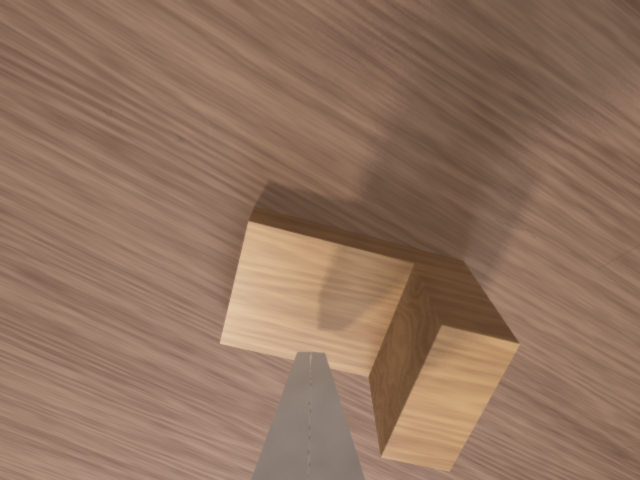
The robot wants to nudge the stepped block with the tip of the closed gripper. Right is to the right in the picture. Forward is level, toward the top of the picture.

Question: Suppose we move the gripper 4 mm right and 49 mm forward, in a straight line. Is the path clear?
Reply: Yes
